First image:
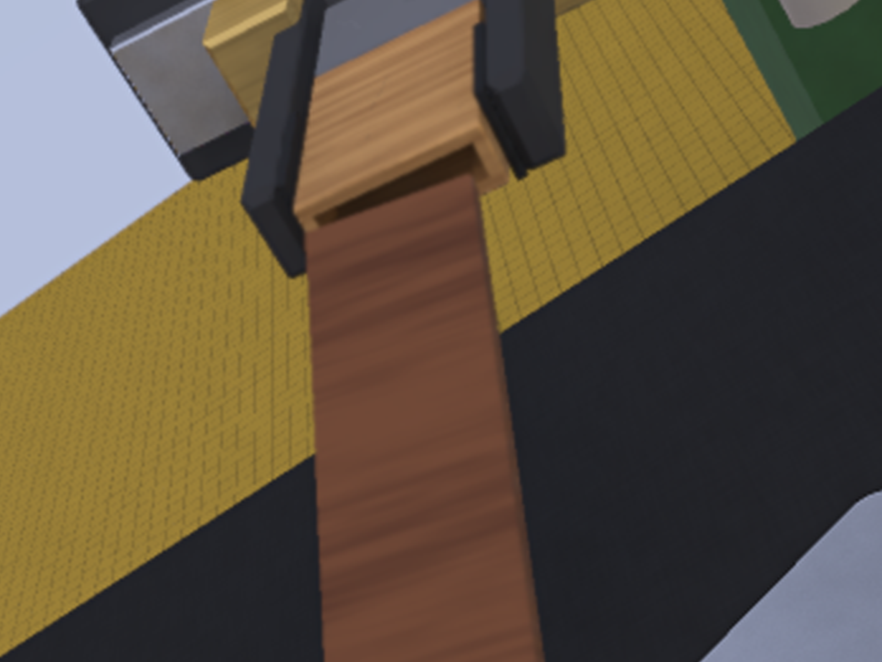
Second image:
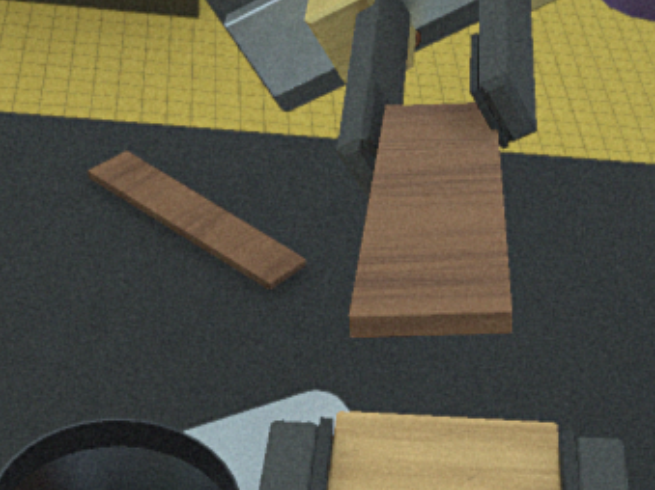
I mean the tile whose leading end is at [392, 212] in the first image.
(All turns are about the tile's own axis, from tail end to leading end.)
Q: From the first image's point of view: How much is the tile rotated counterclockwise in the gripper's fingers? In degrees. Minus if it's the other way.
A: 24
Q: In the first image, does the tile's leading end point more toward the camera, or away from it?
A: away
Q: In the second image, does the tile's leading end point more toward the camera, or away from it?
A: toward
